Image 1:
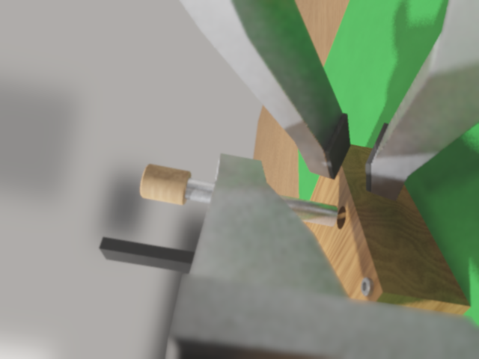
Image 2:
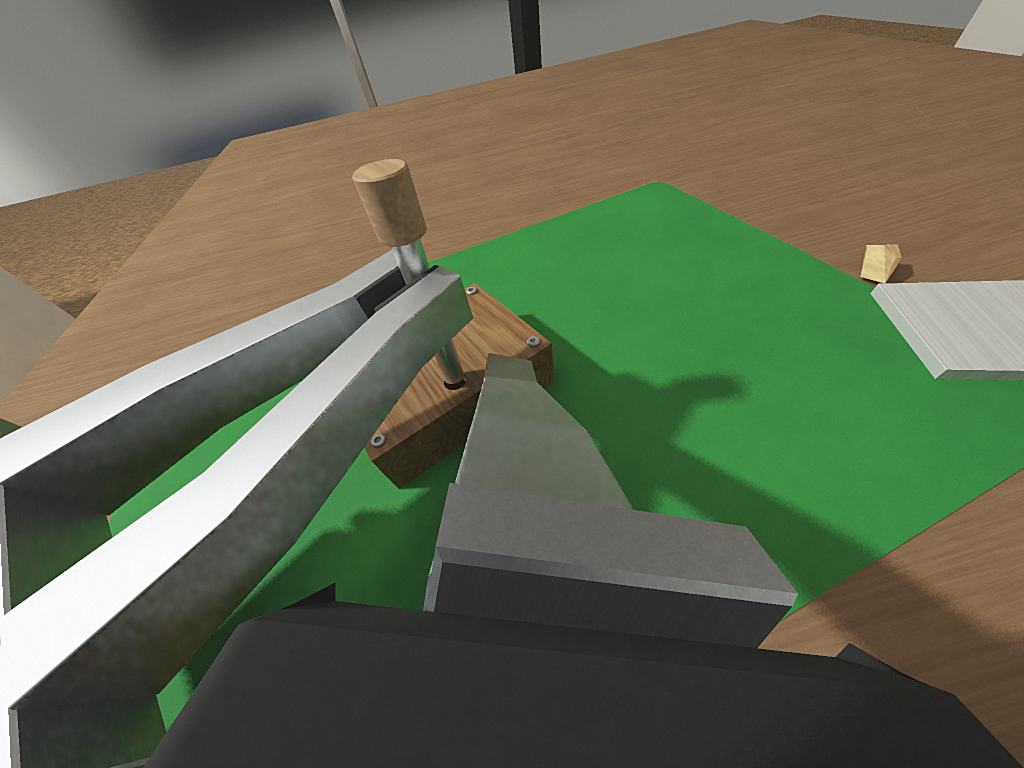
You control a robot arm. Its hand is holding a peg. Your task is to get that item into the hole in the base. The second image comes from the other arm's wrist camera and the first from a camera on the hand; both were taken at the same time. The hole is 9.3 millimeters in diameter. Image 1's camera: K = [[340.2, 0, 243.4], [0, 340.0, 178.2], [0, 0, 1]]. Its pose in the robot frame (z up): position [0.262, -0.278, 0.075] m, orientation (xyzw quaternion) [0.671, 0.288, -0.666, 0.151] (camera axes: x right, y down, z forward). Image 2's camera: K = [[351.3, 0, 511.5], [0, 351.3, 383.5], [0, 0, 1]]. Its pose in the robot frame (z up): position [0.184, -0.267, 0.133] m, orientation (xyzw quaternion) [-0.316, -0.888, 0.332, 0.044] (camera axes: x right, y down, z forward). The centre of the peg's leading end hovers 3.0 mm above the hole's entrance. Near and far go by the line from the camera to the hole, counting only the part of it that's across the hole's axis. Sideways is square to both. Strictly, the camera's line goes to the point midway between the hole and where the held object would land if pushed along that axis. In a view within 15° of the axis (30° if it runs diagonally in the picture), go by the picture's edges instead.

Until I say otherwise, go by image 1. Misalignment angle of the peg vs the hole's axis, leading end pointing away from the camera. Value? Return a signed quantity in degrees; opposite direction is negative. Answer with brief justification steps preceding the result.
If it were straight, the peg would be seen about 71° from end-on
It's seen about 73° from end-on
Its back end leans 73 - 71 = 2° farther from the camera, so its leading end points closer to the camera
Final answer: -2
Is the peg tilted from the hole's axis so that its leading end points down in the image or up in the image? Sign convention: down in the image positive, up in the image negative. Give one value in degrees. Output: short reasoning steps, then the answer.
Leading end at (333, 215)
50 mm back along its center line: (208, 192)
If it were straight, that would be at (208, 193)
The difference has a component of 1.2 px up in the image
At about 2.59 px/mm, that's 1.2 / 2.59 = 0.5 mm
Its back end leans asin(0.5 / 50) = 1° that way, so its leading end points down in the image
Final answer: 1
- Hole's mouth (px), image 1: (341, 217)
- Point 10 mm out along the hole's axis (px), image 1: (316, 213)
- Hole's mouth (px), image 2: (455, 381)
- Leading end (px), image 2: (453, 375)
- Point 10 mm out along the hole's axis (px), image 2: (448, 364)
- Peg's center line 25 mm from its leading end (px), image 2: (436, 327)
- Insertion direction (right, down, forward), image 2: [0.13, 0.62, 0.78]
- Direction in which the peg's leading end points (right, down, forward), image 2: [0.11, 0.65, 0.75]
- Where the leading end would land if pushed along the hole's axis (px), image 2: (455, 380)
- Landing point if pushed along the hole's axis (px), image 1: (341, 217)
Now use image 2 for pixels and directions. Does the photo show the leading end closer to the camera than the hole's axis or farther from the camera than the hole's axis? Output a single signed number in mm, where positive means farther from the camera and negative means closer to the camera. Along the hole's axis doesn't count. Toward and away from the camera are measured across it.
0.1
